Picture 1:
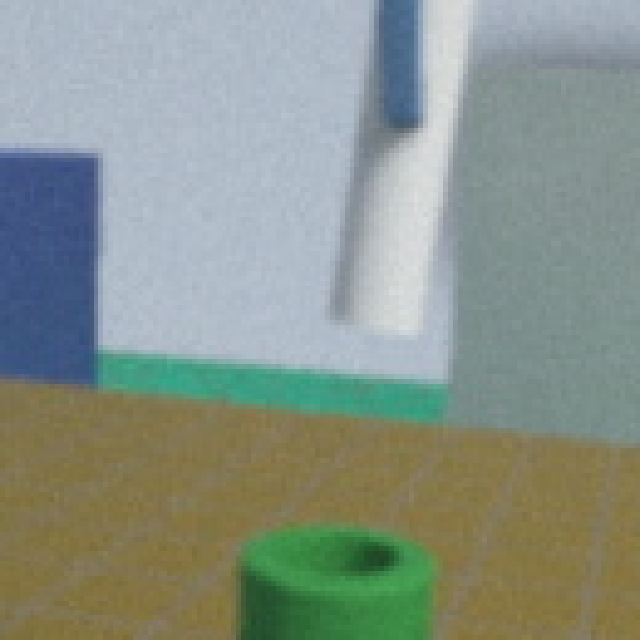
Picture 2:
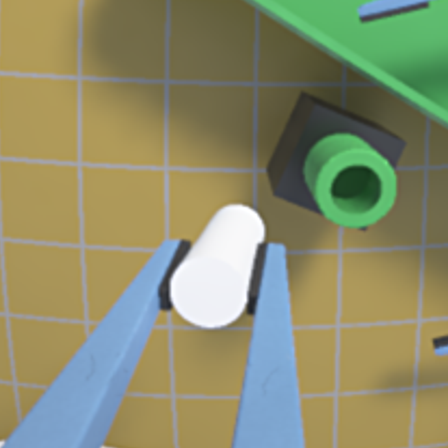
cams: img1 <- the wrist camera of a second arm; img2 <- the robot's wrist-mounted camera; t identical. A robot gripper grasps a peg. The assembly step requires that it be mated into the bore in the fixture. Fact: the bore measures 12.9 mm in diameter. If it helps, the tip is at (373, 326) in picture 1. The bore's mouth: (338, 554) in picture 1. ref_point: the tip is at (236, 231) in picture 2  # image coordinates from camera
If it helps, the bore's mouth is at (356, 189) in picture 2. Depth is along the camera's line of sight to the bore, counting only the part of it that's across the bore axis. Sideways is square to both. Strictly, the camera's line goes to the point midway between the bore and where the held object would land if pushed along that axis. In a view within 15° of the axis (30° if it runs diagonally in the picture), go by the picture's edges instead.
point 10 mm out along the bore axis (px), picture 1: (343, 460)
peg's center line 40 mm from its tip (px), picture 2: (211, 284)
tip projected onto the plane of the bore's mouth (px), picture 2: (235, 207)
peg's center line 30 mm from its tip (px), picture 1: (412, 85)
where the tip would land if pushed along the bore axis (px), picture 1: (364, 479)

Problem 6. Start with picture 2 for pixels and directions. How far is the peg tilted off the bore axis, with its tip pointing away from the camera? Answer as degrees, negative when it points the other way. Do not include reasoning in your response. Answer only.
7

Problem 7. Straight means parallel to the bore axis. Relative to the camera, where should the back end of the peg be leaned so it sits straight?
Away from the camera

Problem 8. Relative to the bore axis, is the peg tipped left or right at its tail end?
left

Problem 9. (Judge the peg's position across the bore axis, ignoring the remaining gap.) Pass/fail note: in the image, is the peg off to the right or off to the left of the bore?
Off to the left

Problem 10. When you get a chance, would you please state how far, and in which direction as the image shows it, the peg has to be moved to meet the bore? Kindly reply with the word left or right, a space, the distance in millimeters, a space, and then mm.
right 28.8 mm
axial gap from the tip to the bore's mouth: 19.5 mm
